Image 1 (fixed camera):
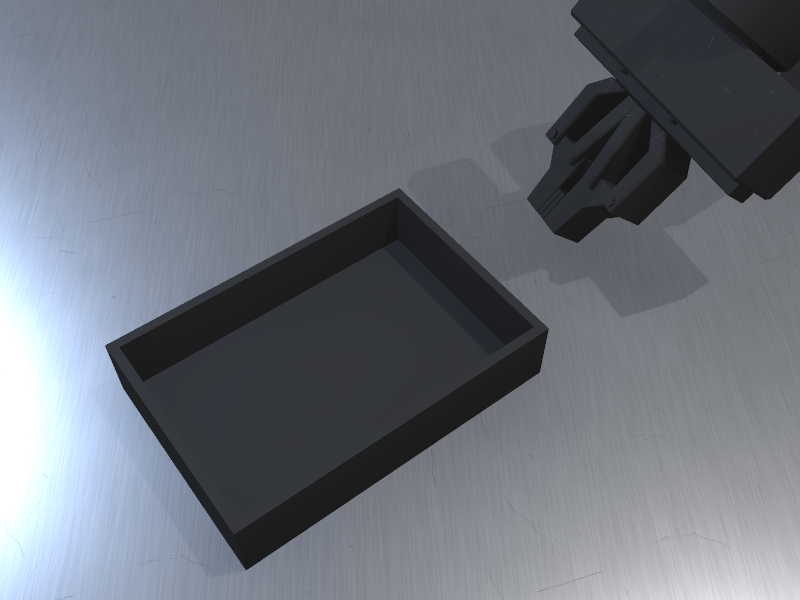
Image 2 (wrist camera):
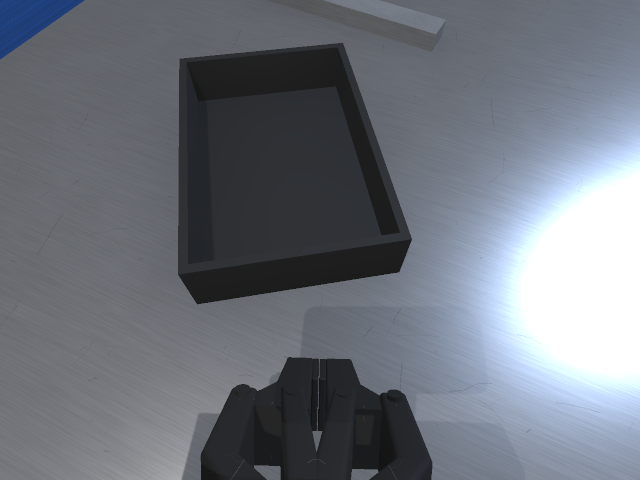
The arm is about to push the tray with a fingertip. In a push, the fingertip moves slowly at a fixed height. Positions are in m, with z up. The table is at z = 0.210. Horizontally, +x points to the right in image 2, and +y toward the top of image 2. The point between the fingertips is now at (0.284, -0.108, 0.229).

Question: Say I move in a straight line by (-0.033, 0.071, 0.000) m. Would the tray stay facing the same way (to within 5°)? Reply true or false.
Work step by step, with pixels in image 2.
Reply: The push goes from (318, 382) to (246, 222).
In image 2, it goes mostly up.
The center of mass is at (280, 163). Projected to the push's height, it's at (279, 150).
The push's line passes left of the center of mass.
Pushing up, left of the center of mass, turns it clockwise.
Answer: false
